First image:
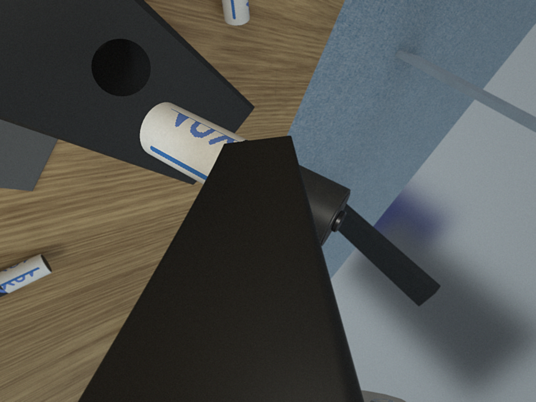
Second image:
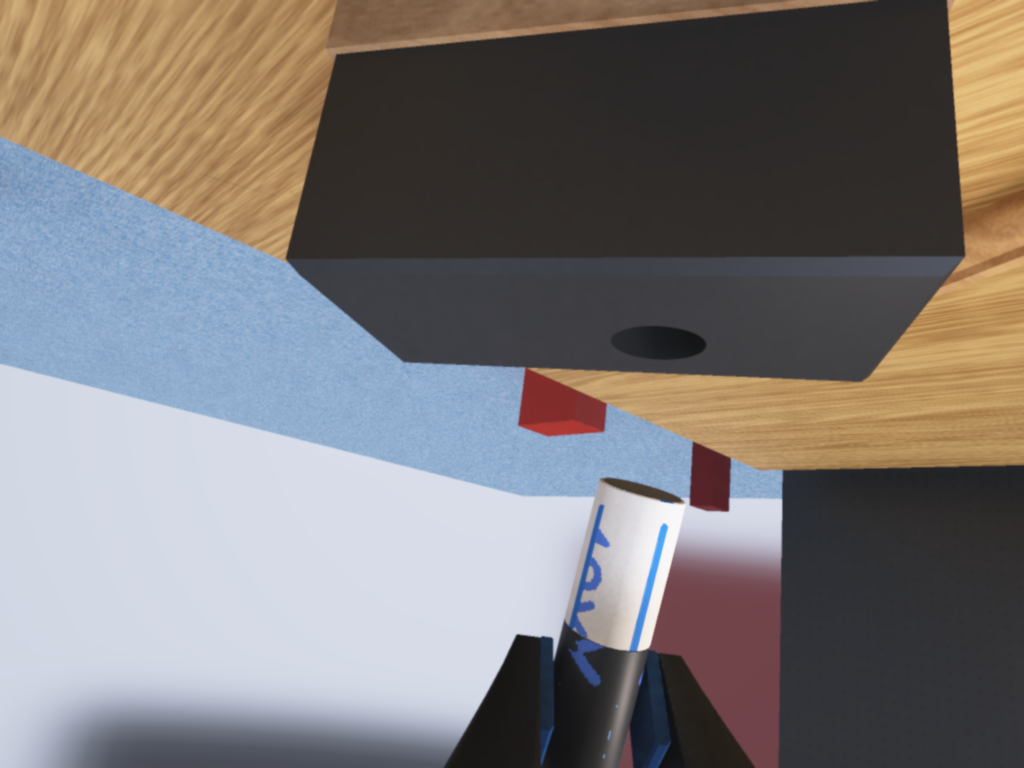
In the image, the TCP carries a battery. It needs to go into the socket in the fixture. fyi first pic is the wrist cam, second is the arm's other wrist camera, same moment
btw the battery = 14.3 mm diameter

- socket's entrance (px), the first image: [122, 69]
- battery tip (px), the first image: [161, 129]
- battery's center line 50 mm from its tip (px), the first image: [335, 219]
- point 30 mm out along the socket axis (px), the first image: [174, 124]
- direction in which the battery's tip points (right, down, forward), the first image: [-0.85, -0.46, 0.27]
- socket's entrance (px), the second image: [657, 343]
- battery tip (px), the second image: [642, 488]
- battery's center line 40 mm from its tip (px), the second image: [583, 723]
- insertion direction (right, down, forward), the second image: [0.13, -0.95, 0.28]
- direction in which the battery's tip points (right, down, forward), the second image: [0.24, -0.97, -0.02]
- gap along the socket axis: 27 mm
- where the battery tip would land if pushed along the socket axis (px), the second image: [653, 336]
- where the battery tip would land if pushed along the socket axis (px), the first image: [118, 80]

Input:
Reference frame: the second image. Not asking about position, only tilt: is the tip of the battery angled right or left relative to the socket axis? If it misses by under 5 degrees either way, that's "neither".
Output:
right

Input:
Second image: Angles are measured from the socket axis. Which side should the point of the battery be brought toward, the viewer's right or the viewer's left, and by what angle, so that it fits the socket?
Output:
The viewer's left, 10°

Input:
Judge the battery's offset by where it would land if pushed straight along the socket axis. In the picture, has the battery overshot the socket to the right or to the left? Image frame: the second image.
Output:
It has overshot to the left.

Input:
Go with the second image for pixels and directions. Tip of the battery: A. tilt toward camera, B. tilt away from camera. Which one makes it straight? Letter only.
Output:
B

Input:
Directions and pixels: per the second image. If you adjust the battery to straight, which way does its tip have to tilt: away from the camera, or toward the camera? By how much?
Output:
Away from the camera, 16 degrees

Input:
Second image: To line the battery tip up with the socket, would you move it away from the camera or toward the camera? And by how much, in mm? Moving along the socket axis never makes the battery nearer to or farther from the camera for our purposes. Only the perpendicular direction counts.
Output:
away, 3 mm

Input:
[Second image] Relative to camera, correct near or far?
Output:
Far

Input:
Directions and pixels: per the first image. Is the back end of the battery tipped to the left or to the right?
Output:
right

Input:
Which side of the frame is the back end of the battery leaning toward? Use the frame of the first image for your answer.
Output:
Right

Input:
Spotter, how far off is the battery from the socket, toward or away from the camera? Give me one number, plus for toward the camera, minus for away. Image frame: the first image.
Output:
-2 mm

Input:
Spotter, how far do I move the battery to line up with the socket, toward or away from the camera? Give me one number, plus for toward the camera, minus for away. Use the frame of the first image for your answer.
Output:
+2 mm
